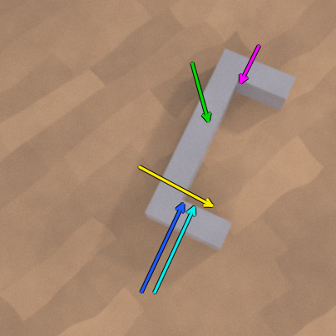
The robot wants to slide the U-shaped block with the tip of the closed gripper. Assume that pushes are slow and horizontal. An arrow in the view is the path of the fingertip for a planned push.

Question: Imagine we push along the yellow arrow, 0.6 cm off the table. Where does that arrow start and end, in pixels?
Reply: From [139, 166] to [211, 205]

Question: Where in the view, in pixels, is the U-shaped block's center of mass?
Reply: [211, 142]

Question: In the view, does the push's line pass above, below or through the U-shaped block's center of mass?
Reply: Below it

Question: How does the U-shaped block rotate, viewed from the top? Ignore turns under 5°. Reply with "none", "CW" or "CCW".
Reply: CCW
